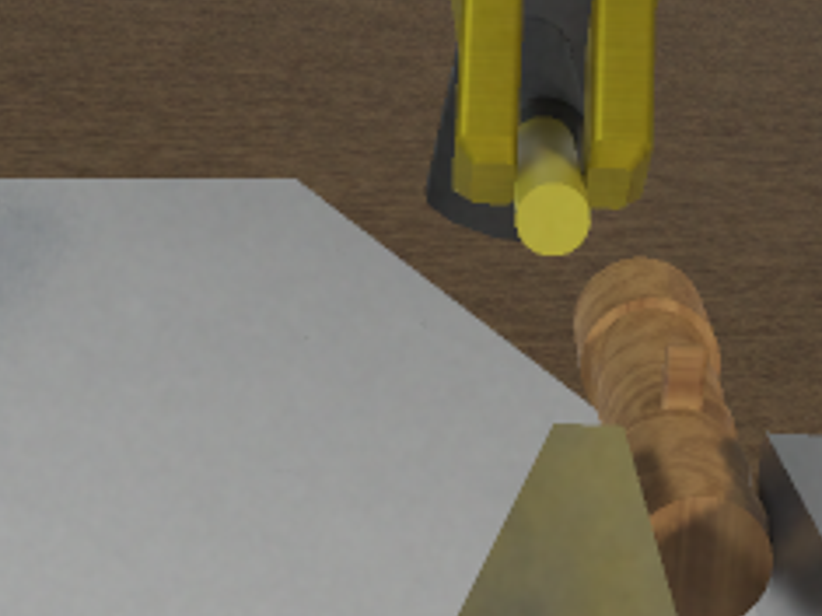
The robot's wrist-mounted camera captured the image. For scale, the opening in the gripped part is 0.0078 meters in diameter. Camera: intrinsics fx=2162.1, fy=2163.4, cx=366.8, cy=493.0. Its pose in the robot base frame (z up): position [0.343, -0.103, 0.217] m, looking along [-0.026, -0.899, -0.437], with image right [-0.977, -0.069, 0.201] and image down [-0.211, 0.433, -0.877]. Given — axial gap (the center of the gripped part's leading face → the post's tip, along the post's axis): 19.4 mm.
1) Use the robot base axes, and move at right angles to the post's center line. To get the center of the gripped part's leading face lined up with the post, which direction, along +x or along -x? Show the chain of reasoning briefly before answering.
Move right ≈ -7.1 mm, along [-0.98, -0.02, 0.21]
Move down in the image ≈ -4.6 mm, along [-0.21, 0.10, -0.97]
x: -7.1 × -0.98 + -4.6 × -0.21 = 7.9 mm
Answer: +x
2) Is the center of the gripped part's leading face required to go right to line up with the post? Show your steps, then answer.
Leading end at [638, 320], post at [553, 220]
Gap along the axis ≈ 19.4 mm
Pushed straight on, it lands at [625, 266]
Its miss has a component of 73.6 px right
Scale that way ≈ 10.33 px/mm
Offset = 73.6 / 10.33 = 7.1 mm
Answer: no
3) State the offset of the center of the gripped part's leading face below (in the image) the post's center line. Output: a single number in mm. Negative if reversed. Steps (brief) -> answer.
Leading end at [638, 320], post at [553, 220]
Gap along the axis ≈ 19.4 mm
Pushed straight on, it lands at [625, 266]
Its miss has a component of 46.1 px down in the image
Scale that way ≈ 10.09 px/mm
Offset = 46.1 / 10.09 = 4.6 mm
Answer: 4.6
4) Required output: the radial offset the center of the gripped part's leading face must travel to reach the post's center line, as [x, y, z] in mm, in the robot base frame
[7.9, -0.3, 3.0]
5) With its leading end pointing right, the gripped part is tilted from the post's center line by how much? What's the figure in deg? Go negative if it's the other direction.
0
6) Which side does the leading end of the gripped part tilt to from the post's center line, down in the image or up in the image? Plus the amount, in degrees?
1 deg down
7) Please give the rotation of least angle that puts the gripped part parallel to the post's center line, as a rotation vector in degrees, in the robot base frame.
[-1, 0, 0]
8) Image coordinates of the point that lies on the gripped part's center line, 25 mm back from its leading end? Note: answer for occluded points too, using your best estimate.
[659, 402]
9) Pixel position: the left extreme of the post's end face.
[516, 219]
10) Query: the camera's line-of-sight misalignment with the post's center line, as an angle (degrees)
13
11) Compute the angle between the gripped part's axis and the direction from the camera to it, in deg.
15
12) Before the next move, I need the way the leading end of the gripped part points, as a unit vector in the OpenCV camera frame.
[0.05, -0.33, 0.94]
